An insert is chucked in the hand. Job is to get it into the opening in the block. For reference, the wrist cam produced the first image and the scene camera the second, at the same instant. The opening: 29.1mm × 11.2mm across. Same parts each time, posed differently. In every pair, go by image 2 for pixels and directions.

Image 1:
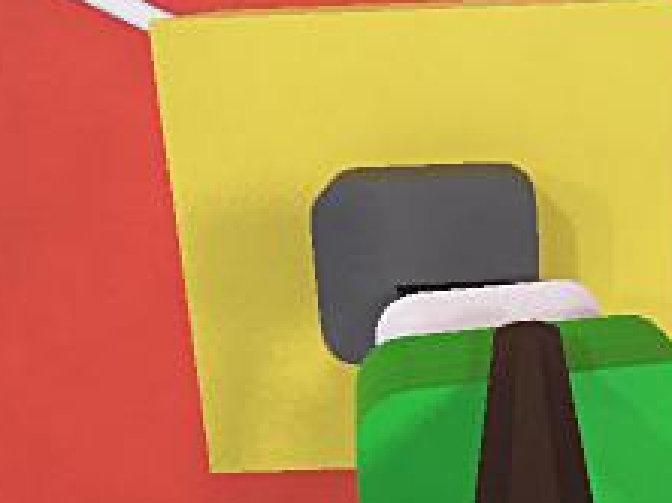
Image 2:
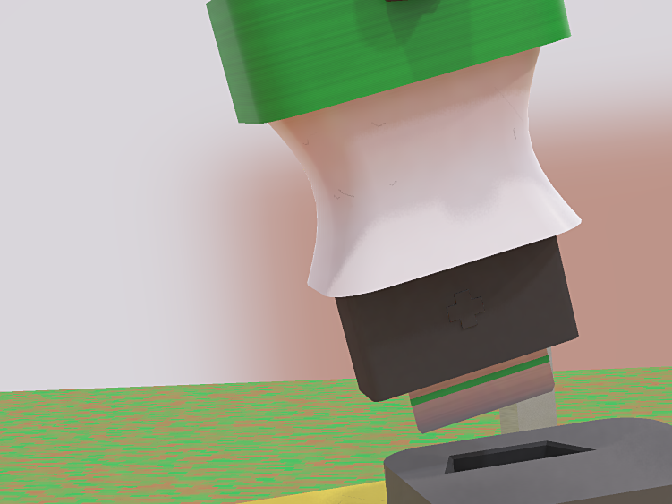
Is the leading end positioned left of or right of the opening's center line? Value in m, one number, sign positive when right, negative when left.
-0.0051
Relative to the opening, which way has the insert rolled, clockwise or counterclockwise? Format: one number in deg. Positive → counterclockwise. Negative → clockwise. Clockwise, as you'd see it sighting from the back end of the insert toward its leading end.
0
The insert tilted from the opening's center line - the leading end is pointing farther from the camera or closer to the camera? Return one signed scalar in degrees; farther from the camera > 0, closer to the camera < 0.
6
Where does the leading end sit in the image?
[478, 406]

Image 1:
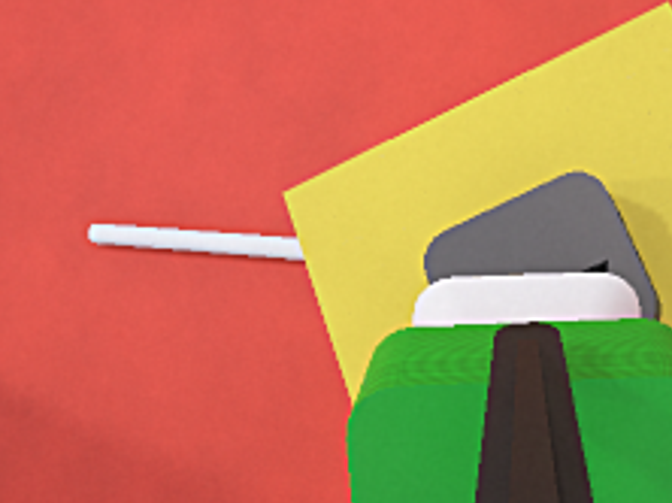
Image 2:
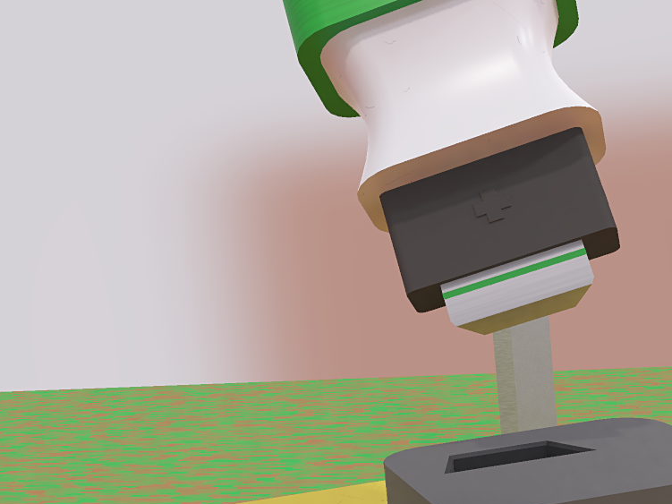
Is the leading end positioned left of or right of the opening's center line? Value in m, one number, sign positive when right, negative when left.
0.0055
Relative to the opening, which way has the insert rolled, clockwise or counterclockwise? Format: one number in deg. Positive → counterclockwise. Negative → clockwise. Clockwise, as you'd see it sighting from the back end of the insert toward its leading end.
-24
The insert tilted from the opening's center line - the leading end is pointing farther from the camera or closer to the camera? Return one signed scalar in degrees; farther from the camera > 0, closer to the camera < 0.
-28
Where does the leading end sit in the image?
[526, 313]

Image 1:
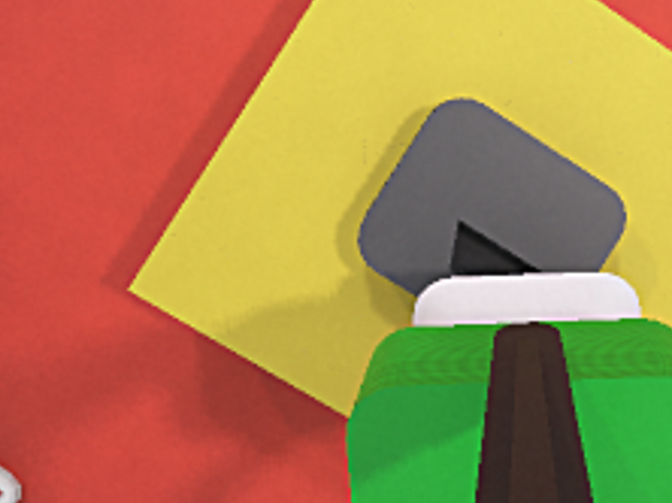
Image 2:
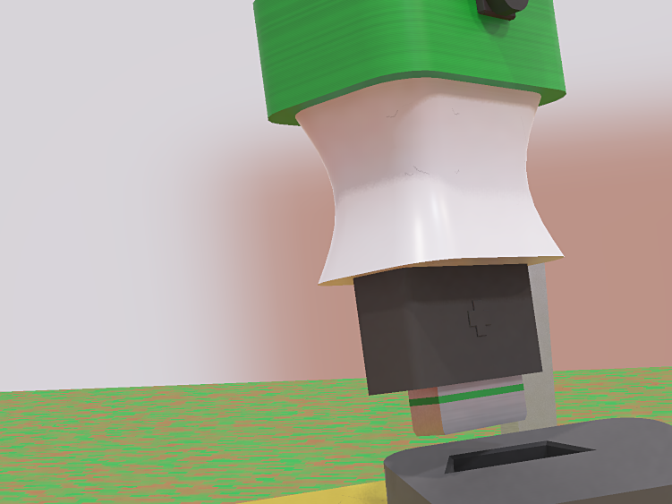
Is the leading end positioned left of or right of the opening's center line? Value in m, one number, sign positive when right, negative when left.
-0.0081
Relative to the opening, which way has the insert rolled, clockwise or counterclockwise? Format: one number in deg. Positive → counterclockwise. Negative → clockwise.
36
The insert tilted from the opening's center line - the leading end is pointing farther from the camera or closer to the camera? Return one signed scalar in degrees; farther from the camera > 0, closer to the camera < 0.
-11
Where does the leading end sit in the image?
[465, 429]

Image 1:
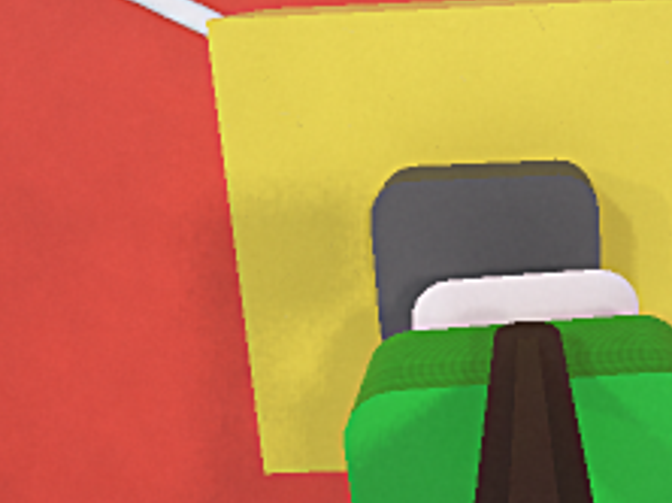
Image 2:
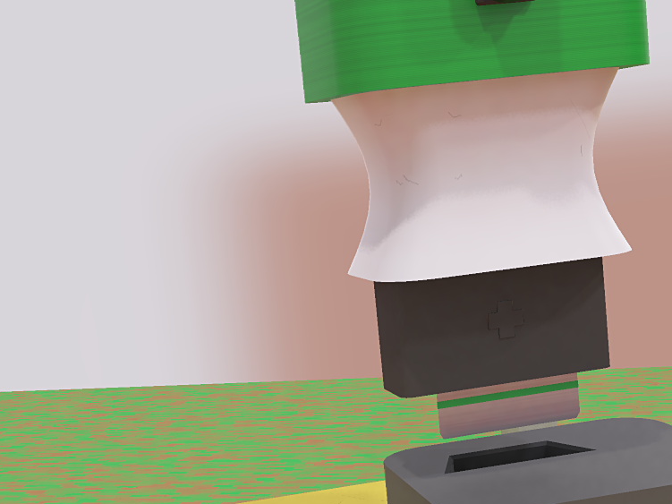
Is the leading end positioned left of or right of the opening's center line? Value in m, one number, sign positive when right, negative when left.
-0.0013
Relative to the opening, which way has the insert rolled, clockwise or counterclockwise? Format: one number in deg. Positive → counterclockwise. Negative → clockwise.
2
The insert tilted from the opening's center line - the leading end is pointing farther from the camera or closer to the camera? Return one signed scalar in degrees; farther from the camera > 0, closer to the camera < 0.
0
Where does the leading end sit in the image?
[500, 423]

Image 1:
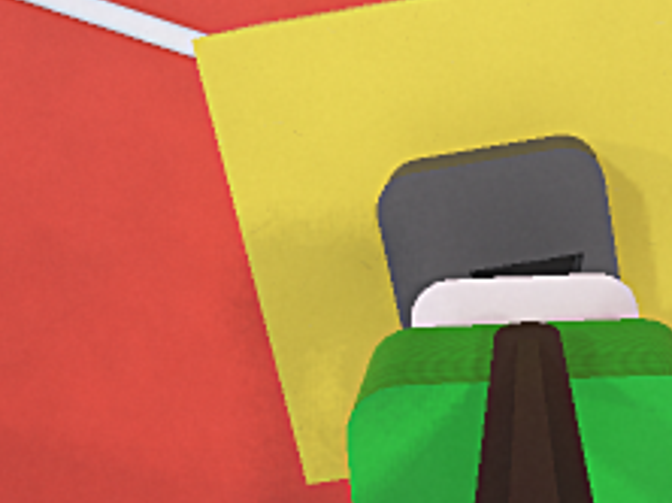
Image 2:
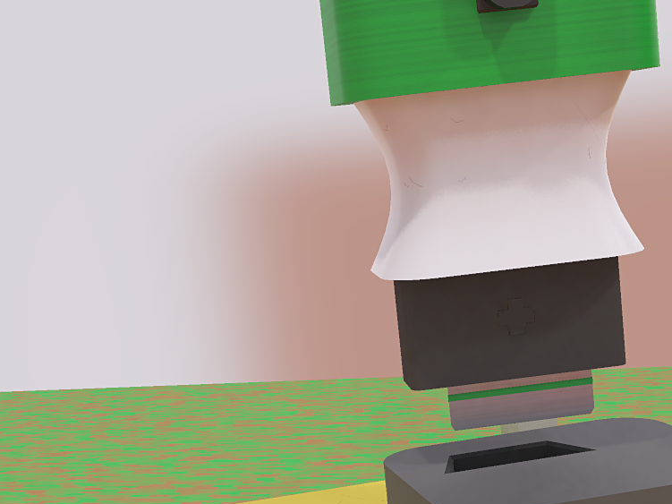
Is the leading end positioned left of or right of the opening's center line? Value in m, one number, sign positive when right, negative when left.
0.0020
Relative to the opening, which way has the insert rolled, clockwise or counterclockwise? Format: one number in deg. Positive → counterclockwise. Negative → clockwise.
-8
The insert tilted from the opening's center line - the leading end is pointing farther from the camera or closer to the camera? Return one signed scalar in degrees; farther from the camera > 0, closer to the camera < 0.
1
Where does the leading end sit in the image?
[516, 416]

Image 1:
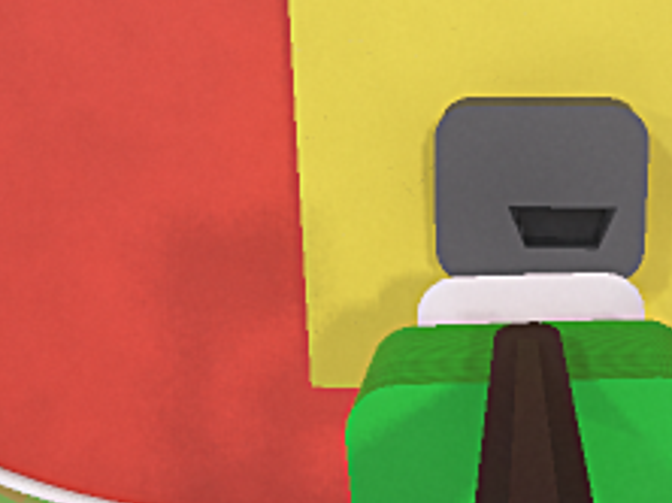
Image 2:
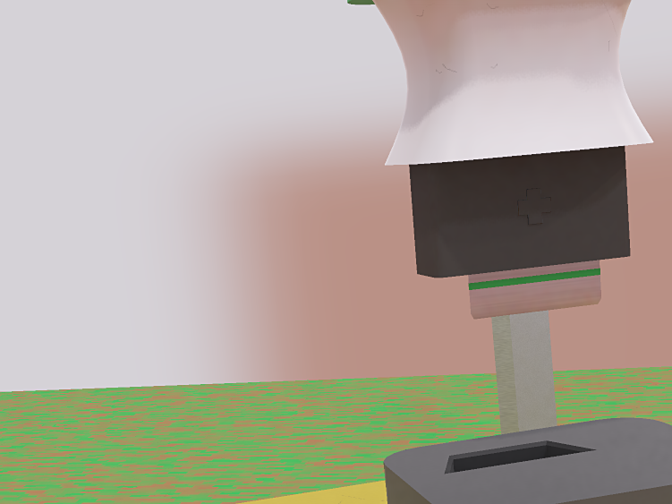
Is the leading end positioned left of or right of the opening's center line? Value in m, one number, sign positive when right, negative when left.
0.0056
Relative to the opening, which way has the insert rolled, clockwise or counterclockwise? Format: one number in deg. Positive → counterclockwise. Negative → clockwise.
3
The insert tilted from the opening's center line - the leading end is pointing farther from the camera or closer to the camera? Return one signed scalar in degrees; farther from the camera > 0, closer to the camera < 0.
0
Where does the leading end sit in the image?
[526, 309]
